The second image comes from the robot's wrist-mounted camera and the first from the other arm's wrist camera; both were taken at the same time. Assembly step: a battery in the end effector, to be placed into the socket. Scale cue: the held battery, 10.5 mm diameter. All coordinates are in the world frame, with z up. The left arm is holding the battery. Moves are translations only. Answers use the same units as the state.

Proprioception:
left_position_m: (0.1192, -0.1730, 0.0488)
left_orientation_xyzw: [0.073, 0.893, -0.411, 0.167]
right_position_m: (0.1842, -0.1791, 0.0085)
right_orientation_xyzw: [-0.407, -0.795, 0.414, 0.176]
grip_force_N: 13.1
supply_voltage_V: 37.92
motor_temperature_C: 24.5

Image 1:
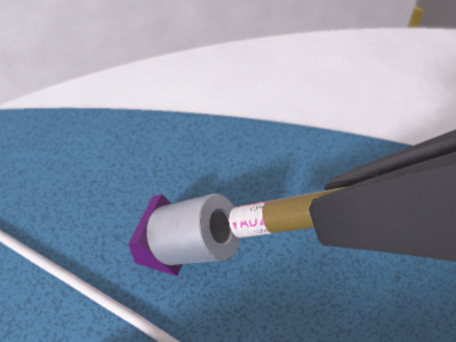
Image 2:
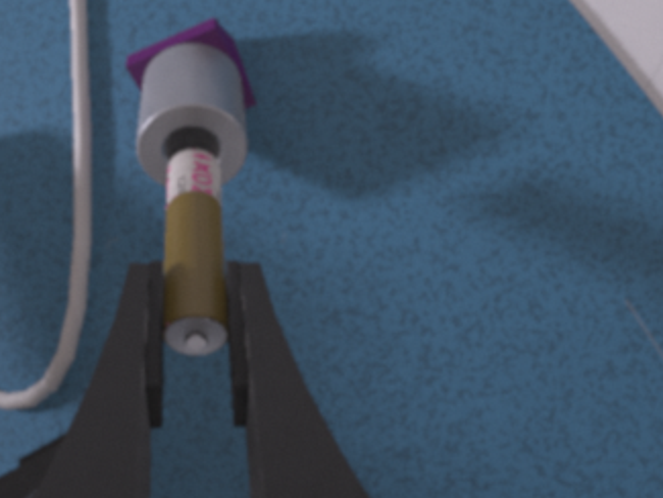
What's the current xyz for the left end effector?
(0.1192, -0.1730, 0.0488)

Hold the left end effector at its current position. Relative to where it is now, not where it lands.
(0.0000, 0.0000, 0.0000)
